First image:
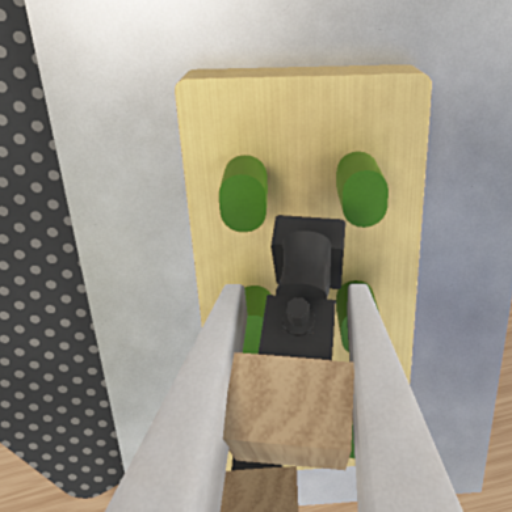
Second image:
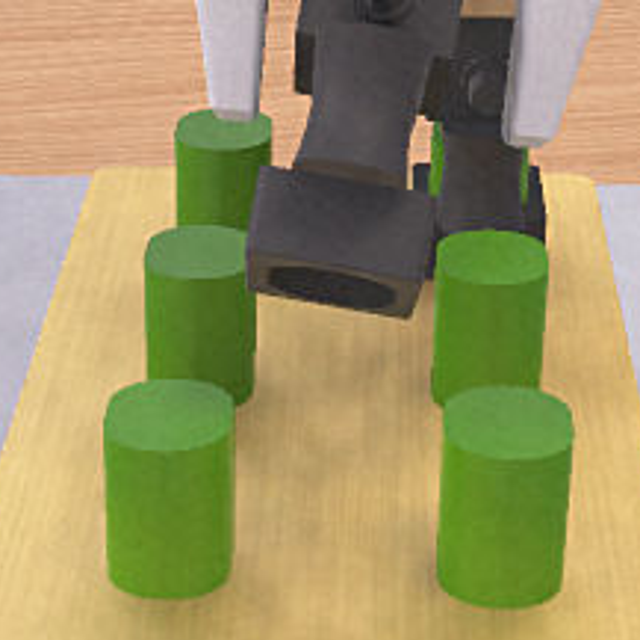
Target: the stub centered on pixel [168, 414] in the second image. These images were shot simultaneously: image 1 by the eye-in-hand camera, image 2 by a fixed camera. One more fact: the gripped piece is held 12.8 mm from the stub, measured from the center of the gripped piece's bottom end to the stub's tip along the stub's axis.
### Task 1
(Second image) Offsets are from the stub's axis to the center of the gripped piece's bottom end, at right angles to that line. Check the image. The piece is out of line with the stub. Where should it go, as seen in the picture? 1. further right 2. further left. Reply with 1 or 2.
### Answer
2
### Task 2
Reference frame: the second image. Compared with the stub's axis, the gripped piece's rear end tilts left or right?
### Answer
Right
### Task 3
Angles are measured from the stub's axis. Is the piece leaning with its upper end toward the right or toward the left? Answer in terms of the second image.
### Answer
Its upper end is leaning toward the right.
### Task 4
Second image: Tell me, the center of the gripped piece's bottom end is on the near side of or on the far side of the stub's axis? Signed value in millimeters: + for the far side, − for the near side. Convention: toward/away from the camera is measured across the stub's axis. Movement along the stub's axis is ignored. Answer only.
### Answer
5
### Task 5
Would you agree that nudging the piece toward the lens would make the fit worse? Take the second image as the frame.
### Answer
No
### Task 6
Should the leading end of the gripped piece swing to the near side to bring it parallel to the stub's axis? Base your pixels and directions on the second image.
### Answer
No
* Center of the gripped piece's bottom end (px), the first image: x=311, y=239
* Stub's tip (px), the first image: x=365, y=199
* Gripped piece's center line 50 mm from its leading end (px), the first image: x=291, y=423
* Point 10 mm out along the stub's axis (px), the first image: x=370, y=213
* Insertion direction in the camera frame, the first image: [-0.07, -0.38, 0.92]
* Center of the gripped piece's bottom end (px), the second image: x=331, y=287
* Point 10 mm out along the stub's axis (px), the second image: x=167, y=330
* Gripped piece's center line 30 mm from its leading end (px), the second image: x=379, y=20
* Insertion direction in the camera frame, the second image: [0.01, 0.85, 0.52]
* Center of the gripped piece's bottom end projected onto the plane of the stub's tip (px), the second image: x=328, y=394
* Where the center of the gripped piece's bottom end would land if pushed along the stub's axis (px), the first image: x=308, y=220
